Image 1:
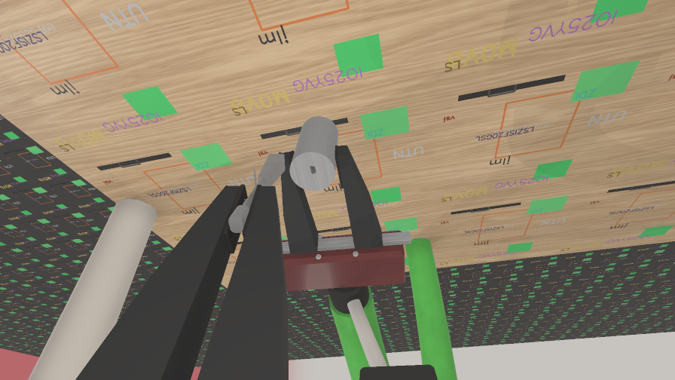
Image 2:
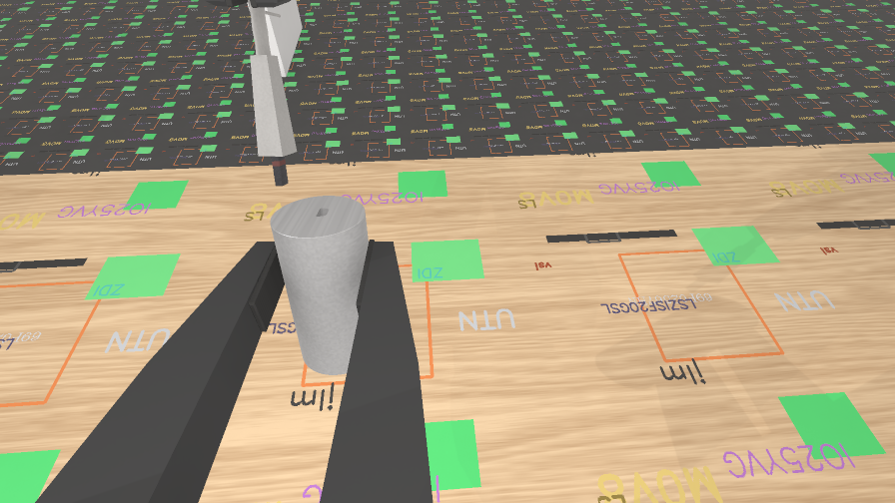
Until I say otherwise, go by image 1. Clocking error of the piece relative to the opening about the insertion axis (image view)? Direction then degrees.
CW 9 deg
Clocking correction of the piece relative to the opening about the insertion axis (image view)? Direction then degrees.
CCW 9 deg
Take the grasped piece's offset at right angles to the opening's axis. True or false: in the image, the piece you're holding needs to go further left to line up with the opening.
False
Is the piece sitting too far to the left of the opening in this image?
Yes
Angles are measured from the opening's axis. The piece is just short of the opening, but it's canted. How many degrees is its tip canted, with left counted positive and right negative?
-4°
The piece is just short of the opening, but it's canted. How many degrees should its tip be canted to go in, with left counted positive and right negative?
+4°
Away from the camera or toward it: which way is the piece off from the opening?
toward
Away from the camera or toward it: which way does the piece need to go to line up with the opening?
away
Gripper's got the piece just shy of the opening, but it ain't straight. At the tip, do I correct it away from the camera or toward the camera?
Toward
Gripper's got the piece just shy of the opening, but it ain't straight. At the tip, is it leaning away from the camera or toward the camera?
Away
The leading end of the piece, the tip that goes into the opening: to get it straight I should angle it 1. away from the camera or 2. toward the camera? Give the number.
2
